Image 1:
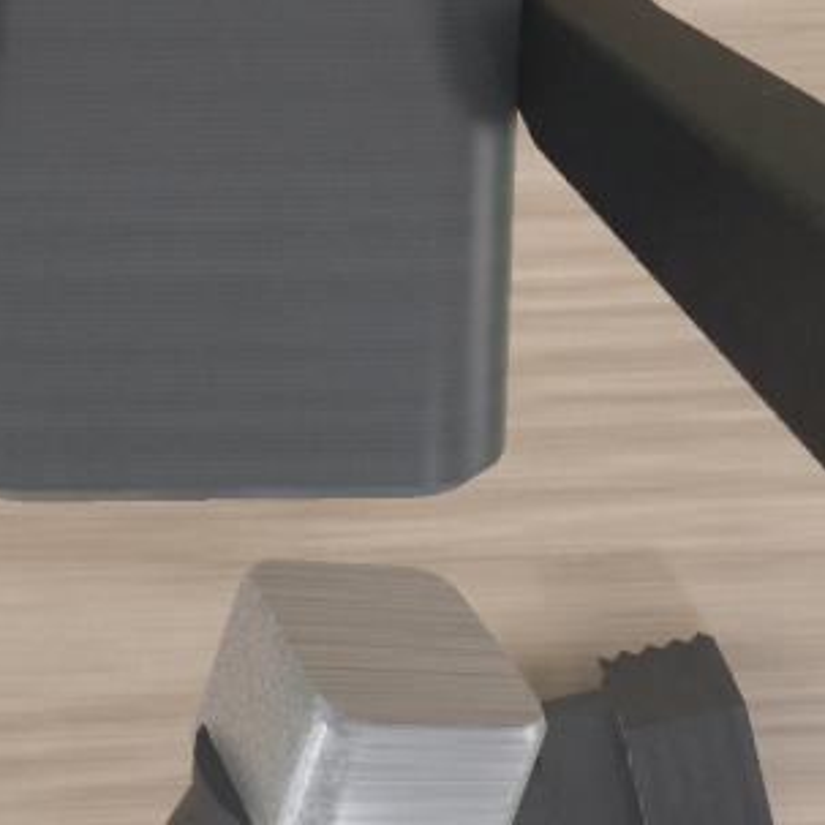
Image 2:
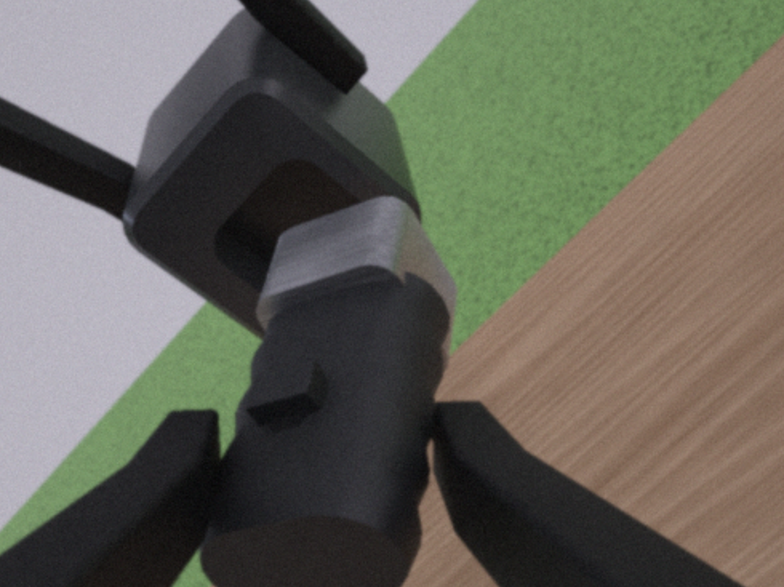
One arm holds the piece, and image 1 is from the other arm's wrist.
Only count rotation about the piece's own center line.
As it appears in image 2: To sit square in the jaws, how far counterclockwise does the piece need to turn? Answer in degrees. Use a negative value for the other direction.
-28
